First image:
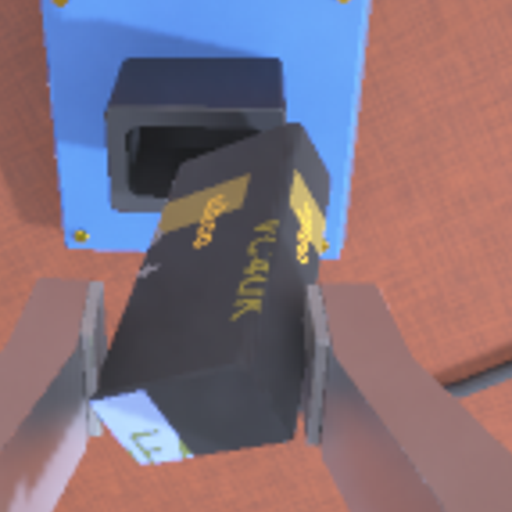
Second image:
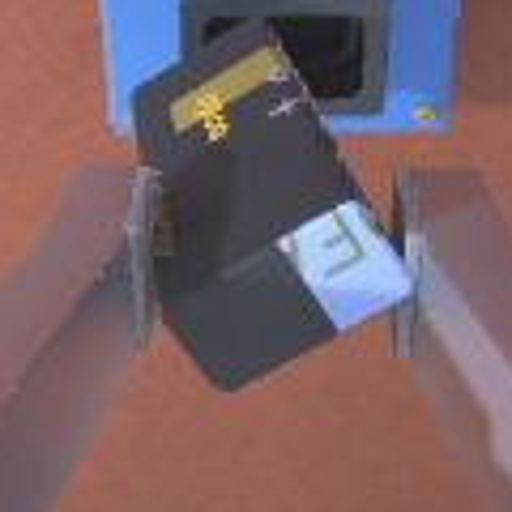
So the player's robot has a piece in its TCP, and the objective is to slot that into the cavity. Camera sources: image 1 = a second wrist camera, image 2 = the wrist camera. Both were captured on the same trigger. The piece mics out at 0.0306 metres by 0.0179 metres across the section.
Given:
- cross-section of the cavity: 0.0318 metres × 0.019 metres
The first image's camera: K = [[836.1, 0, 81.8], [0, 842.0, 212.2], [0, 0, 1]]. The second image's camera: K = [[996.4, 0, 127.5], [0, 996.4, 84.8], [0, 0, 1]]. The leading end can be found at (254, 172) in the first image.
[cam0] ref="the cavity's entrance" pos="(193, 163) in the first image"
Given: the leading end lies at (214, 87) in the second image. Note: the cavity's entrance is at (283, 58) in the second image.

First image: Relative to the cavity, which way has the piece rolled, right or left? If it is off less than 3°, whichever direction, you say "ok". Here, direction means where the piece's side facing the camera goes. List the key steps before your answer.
Across its leading end, its midline runs from (197, 192) to (315, 151)
Matched to the cavity, that would run from (189, 166) to (321, 179)
So it's rolled about 29° left
So: Left
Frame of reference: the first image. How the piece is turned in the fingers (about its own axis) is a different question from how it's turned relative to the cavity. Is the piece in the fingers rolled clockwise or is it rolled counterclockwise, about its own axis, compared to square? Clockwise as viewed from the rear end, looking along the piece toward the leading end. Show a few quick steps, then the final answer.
Across its leading end, its midline runs from (197, 192) to (315, 151)
Square in the fingers, that would run from (189, 166) to (321, 180)
So it's rolled about 30° counterclockwise
So: Counterclockwise
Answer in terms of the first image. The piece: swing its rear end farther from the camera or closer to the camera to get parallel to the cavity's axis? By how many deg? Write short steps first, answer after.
If it were straight, the piece would be seen about 29° from end-on
It's seen about 35° from end-on
Its rear end leans 35 - 29 = 6° farther from the camera, so its leading end points closer to the camera
So: Closer, 6°
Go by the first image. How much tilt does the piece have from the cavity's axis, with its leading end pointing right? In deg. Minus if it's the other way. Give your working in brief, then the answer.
Leading end at (254, 172)
50 mm back along its center line: (212, 328)
If it were straight, that would be at (253, 315)
The difference has a component of 40.0 px left
At about 5.76 px/mm, that's 40.0 / 5.76 = 6.9 mm
Its rear end leans asin(6.9 / 50) = 8° that way, so its leading end points right
So: 8
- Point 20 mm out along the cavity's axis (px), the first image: (187, 208)
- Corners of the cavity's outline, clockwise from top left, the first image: (124, 126), (264, 127), (261, 200), (128, 196)
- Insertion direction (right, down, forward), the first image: [0.17, -0.53, 0.83]
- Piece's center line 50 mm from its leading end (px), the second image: (259, 220)
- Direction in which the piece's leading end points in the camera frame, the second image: [-0.06, -0.40, 0.91]
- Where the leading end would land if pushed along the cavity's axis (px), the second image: (214, 69)
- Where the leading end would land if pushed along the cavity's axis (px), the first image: (254, 157)
